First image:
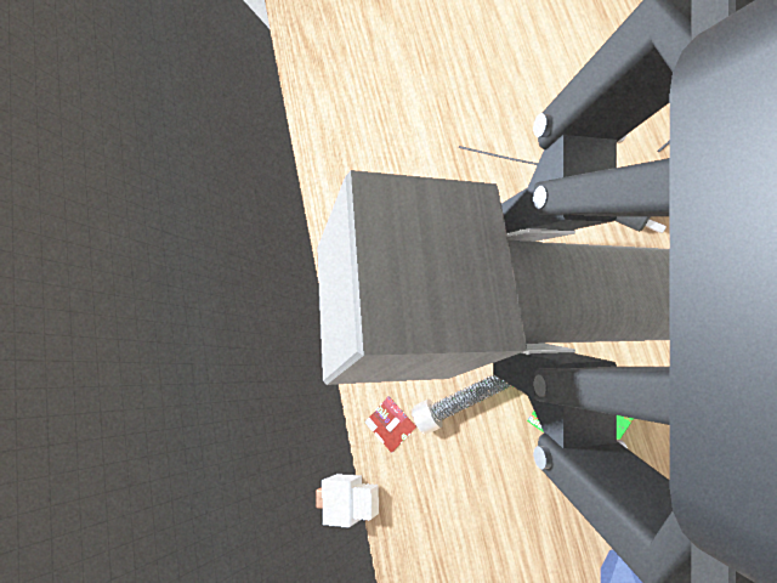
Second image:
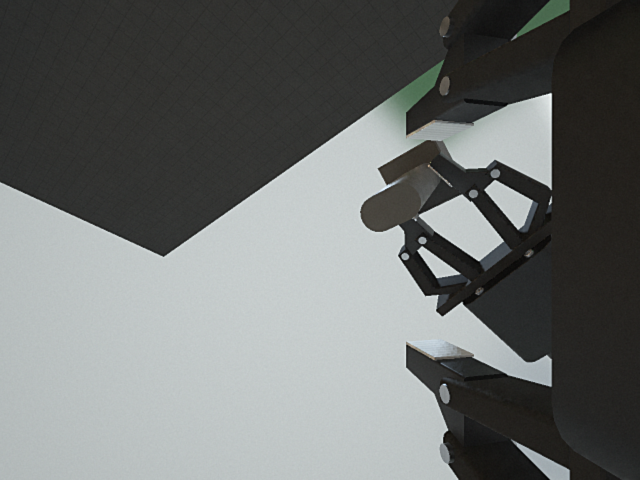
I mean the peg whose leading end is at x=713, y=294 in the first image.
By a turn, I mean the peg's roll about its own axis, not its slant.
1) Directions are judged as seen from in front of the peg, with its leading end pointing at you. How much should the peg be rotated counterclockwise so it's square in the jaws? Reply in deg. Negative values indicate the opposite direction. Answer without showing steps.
+18
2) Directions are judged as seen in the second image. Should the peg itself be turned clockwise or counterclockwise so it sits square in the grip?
counterclockwise
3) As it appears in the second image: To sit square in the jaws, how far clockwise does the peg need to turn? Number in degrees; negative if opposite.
-18
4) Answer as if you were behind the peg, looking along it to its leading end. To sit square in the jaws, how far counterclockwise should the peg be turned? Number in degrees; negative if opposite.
-18
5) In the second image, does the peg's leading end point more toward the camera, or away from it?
toward
